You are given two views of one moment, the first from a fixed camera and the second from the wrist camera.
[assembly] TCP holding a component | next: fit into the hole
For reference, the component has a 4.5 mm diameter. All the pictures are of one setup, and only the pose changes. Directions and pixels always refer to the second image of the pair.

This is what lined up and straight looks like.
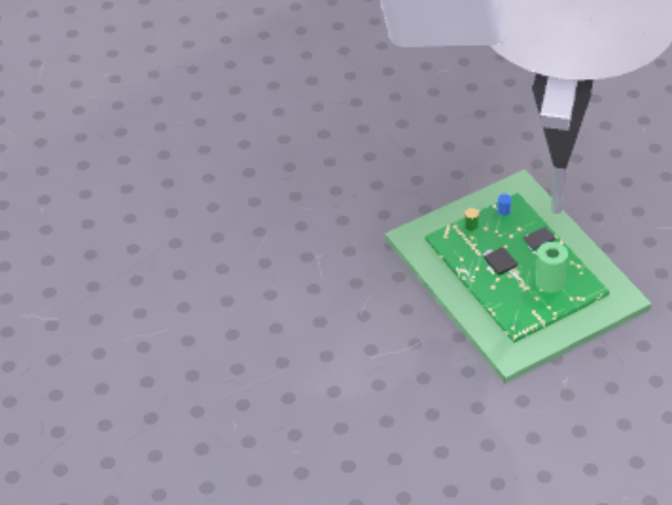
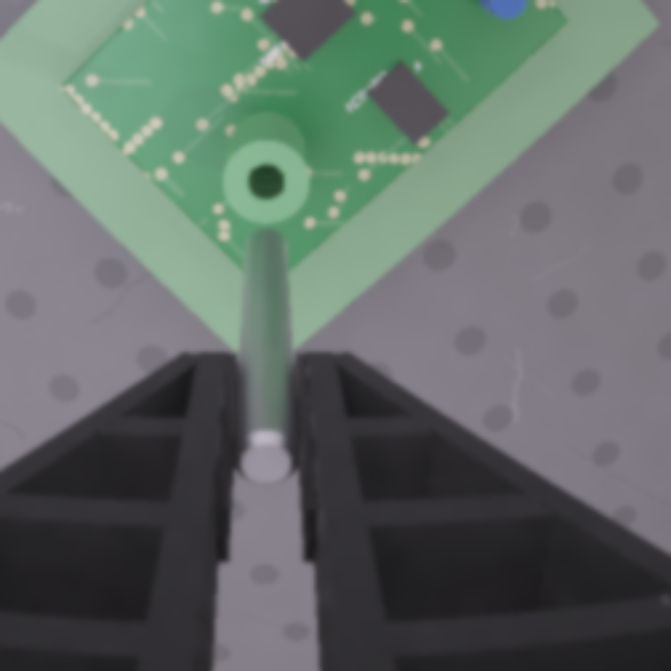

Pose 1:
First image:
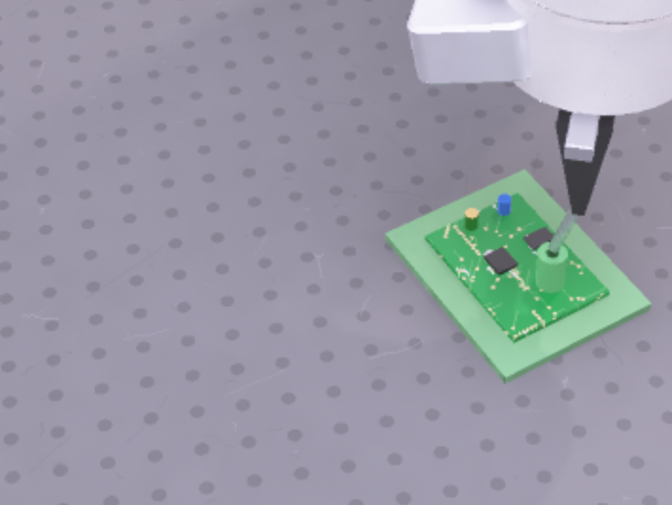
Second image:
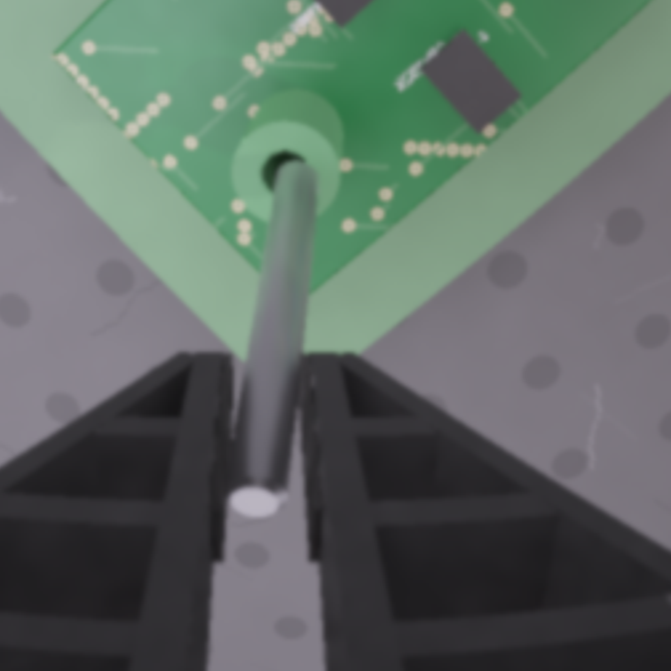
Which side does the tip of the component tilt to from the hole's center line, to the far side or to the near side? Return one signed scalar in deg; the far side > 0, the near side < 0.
-16

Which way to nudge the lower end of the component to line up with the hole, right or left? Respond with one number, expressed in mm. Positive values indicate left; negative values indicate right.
1.3
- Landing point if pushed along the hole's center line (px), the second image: (298, 174)

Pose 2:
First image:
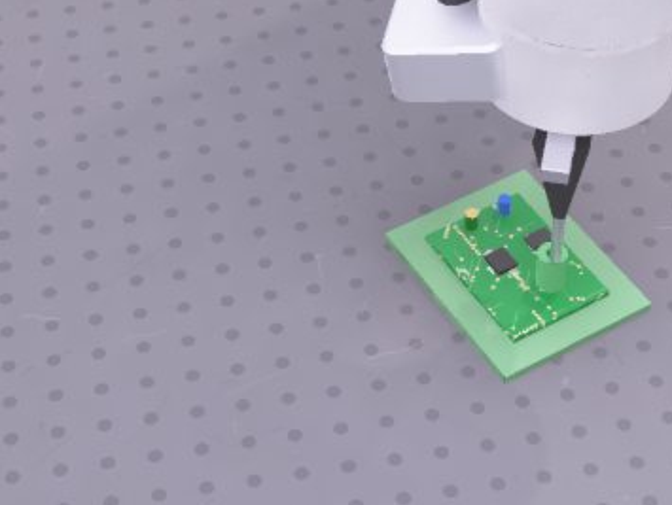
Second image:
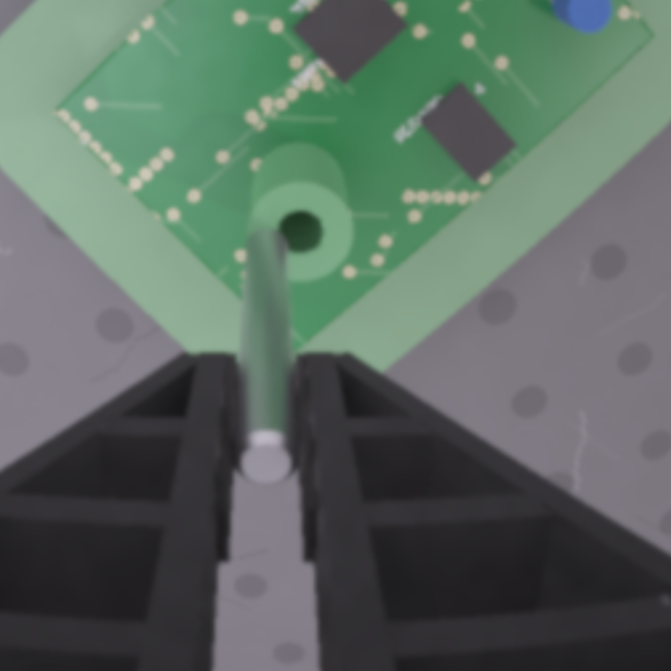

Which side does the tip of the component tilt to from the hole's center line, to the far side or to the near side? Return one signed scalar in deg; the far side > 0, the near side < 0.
0

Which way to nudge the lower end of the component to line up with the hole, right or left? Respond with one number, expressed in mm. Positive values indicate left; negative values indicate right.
-3.6
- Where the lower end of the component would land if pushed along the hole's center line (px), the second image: (266, 244)

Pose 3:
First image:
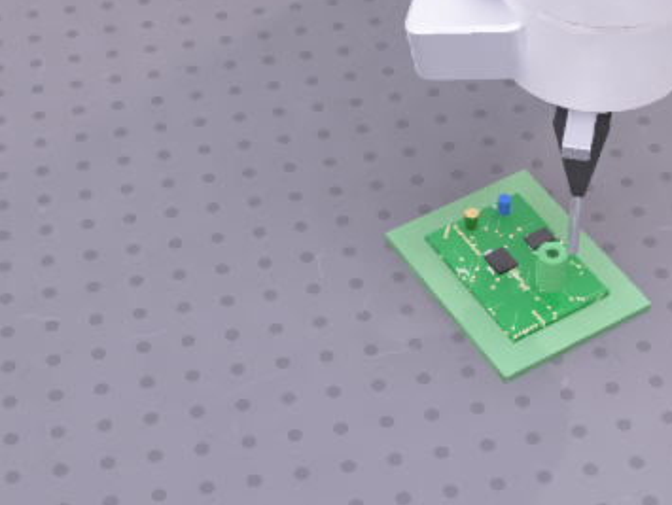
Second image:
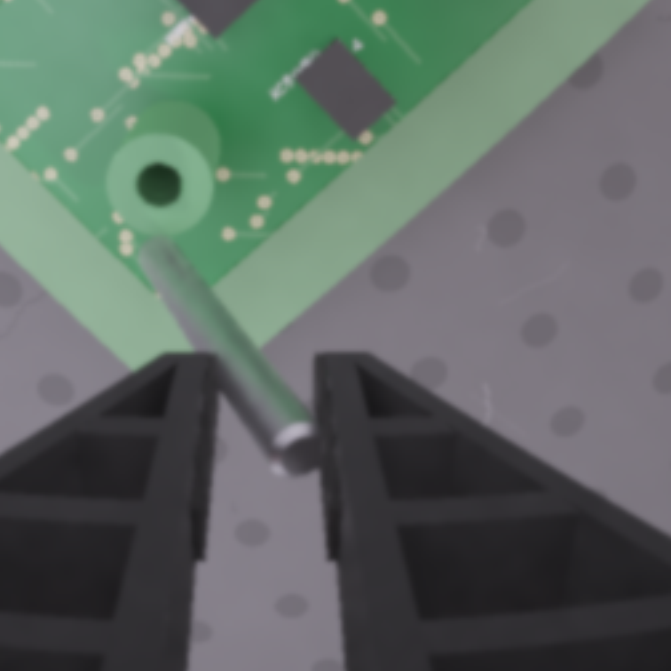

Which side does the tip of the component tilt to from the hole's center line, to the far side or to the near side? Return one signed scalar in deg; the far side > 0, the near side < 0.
7
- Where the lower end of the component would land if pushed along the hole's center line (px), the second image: (159, 248)

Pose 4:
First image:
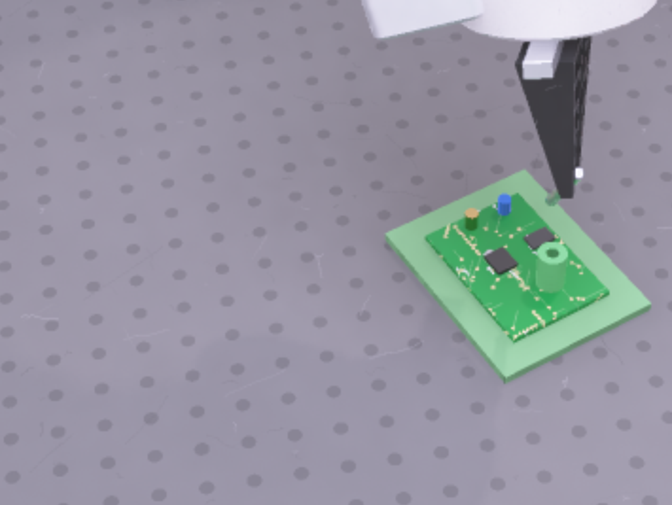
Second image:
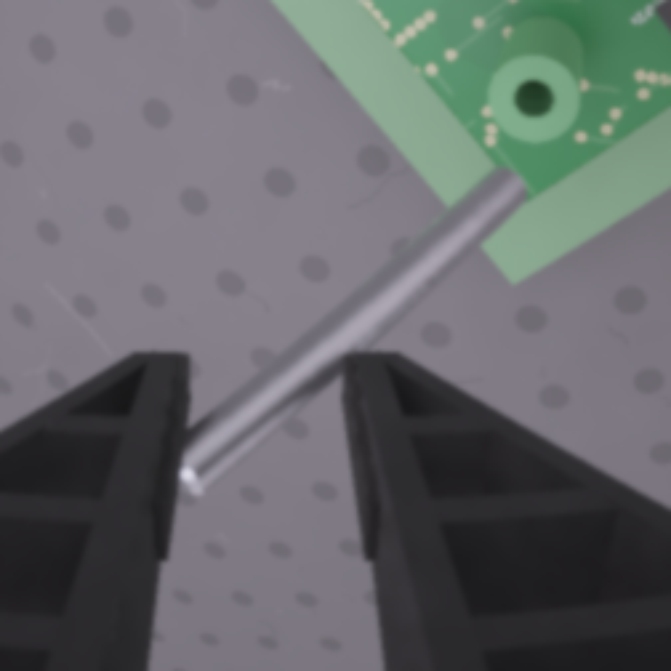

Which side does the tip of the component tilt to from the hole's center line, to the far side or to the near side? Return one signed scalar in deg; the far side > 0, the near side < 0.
-19
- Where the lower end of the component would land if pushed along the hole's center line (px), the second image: (535, 81)

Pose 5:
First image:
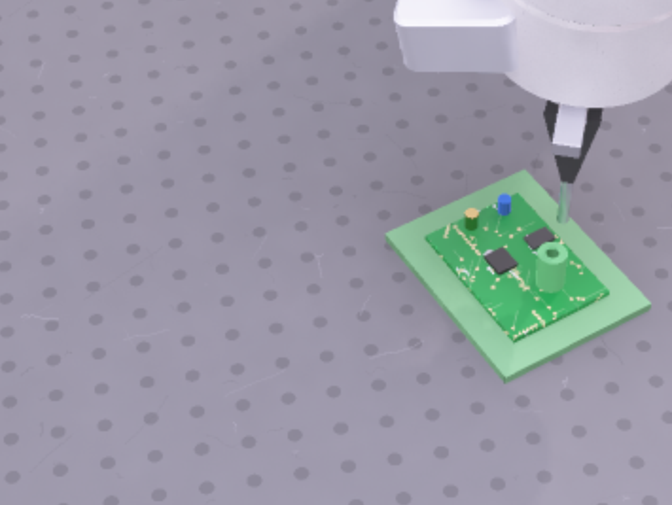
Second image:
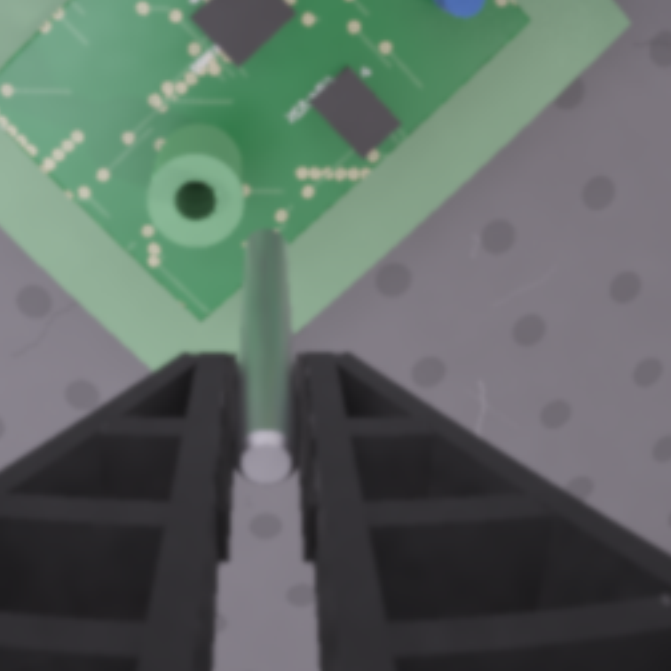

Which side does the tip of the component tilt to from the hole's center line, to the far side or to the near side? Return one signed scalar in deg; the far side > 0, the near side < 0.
-1

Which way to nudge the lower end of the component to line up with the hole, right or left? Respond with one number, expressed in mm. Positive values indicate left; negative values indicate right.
7.8
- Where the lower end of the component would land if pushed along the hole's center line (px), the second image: (262, 217)
